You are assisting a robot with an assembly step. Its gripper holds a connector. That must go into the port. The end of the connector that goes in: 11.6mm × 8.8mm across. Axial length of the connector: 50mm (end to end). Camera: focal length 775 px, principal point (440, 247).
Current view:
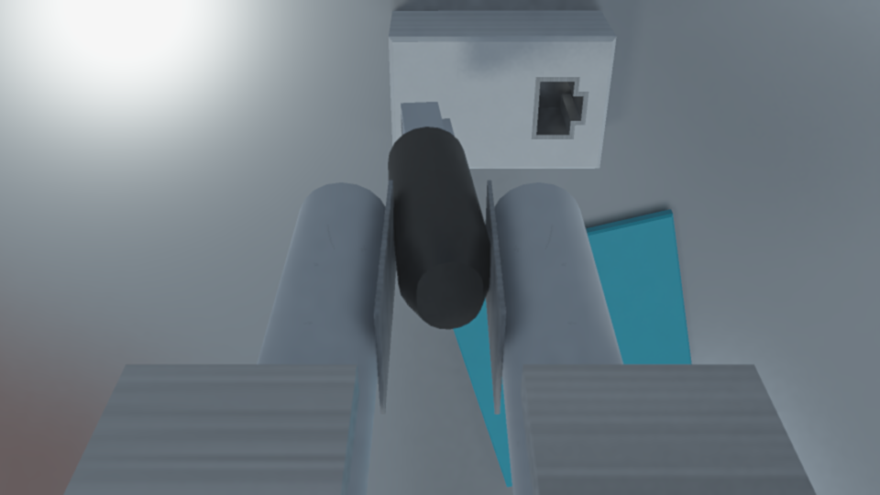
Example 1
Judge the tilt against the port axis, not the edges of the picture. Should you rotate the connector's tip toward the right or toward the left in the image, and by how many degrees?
Toward the right, 5°
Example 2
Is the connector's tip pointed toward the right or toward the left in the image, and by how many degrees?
Toward the left, 5°
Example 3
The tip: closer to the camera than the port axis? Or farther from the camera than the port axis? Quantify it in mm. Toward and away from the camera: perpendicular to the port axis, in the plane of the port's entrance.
closer, 11.7 mm
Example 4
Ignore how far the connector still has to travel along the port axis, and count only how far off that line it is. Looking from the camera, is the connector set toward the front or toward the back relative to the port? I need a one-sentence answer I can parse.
It is set toward the front.
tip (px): (419, 131)
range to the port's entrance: 17.0 cm
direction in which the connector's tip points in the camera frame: [-0.10, -0.55, 0.83]
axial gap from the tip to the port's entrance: 25.6 mm
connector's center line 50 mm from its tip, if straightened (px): (413, 298)
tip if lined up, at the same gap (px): (573, 164)
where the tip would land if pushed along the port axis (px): (421, 79)
